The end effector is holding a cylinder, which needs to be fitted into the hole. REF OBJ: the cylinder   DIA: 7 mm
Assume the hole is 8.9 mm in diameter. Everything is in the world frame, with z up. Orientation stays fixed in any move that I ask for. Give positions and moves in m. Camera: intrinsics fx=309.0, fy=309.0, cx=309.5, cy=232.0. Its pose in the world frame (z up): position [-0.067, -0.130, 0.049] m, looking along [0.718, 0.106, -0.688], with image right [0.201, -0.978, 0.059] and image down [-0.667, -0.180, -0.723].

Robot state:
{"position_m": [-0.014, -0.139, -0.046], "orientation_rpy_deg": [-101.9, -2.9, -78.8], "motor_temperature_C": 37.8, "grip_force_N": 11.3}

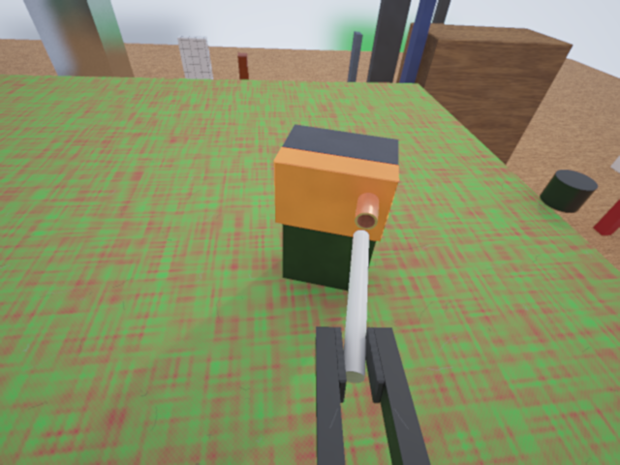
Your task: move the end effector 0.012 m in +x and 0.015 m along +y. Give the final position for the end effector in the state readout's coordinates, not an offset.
[-0.002, -0.124, -0.046]
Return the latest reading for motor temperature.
37.8 C
